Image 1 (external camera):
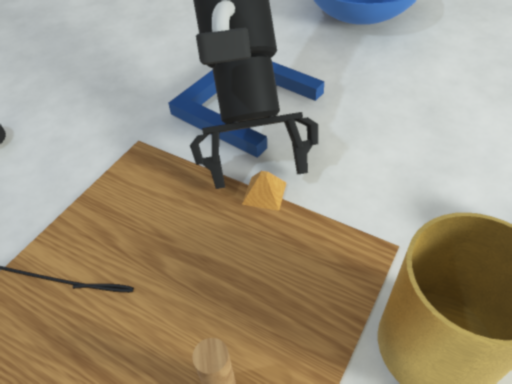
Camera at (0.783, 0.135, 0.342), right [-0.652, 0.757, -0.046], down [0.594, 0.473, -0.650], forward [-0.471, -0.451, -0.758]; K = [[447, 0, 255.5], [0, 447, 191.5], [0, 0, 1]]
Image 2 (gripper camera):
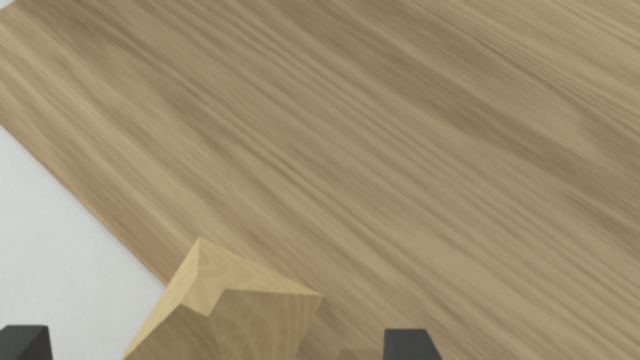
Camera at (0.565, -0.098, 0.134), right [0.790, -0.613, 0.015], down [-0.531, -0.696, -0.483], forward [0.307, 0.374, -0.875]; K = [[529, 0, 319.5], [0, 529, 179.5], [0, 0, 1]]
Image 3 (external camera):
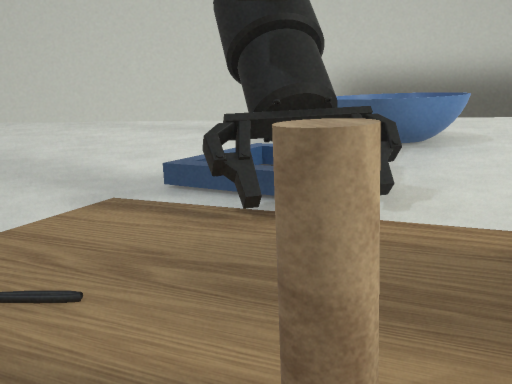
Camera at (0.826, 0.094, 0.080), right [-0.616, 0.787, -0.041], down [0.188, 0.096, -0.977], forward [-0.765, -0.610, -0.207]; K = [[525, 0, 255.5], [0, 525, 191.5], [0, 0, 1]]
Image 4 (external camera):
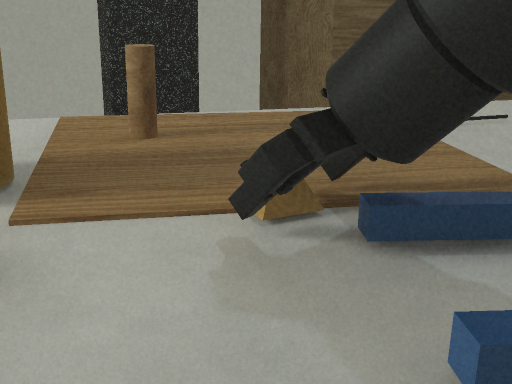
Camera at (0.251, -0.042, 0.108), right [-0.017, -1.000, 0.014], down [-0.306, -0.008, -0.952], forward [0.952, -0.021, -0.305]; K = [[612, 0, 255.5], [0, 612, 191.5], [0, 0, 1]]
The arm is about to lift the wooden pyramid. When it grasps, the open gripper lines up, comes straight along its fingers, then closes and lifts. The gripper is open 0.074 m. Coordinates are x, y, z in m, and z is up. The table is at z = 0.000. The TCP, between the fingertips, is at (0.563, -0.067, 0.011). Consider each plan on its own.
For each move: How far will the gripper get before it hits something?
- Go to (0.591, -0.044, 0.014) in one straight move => All the way
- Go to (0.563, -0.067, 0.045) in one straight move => All the way
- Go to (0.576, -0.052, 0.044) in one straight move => All the way
